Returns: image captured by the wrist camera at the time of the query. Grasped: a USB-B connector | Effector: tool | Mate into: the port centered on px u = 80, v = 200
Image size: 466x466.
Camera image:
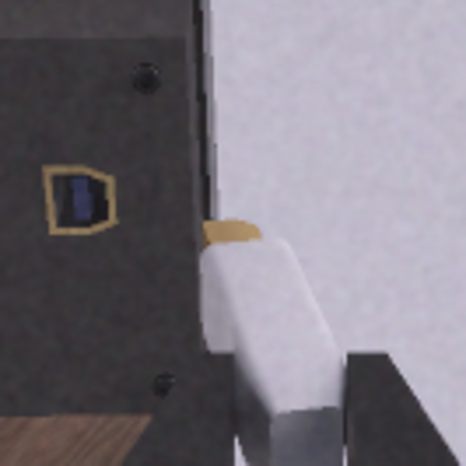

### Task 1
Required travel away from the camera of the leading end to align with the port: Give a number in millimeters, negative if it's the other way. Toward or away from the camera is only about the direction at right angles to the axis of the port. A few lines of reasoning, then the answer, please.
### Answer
Leading end at (230, 246), port at (80, 200)
Gap along the axis ≈ 17.2 mm
Pushed straight in, it lands at (234, 191)
Its miss has a component of 37.8 px towards the camera
Scale that way ≈ 6.44 px/mm
Offset = 37.8 / 6.44 = 5.9 mm
So: 5.9
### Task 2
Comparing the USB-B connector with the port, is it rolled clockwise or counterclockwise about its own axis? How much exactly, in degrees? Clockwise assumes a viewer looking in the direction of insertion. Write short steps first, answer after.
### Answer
Across its leading end, its midline runs from (202, 248) to (257, 243)
Matched to the port, that would run from (202, 249) to (257, 243)
So it's rolled about 1° clockwise
So: 1° clockwise
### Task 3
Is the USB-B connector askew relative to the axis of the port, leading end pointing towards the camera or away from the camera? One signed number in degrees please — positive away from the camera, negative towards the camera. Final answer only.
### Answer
3
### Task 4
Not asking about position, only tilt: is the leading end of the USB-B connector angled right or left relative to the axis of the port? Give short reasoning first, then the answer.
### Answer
Leading end at (230, 246)
30 mm back along its center line: (273, 359)
If it were straight, that would be at (221, 363)
The difference has a component of 51.2 px right
At about 8.65 px/mm, that's 51.2 / 8.65 = 5.9 mm
Its rear end leans asin(5.9 / 30) = 11° that way, so its leading end points left
So: left
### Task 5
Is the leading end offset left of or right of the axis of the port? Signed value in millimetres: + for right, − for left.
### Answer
21.0
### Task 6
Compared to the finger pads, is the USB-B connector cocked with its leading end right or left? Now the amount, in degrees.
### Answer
12° left
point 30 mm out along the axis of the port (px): (52, 302)
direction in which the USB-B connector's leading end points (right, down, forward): [-0.20, -0.52, 0.83]
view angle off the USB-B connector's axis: 28°
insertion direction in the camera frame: [0.00, -0.54, 0.84]
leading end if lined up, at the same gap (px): (65, 256)
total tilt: 12°
